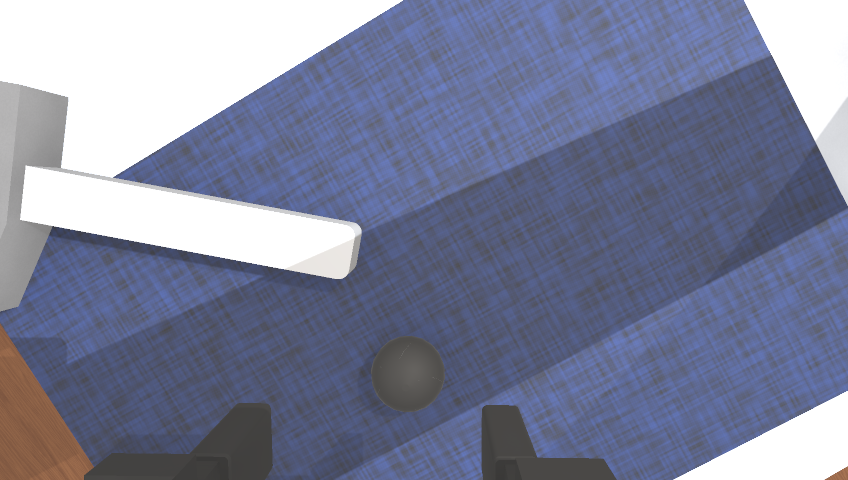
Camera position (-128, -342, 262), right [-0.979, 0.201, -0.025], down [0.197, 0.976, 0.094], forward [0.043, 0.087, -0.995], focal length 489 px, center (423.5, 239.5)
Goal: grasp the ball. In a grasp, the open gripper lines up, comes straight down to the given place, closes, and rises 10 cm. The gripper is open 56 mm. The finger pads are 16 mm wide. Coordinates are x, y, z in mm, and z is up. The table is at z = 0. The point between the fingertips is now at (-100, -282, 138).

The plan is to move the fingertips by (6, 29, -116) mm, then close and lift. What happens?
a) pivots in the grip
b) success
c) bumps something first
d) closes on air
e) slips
b
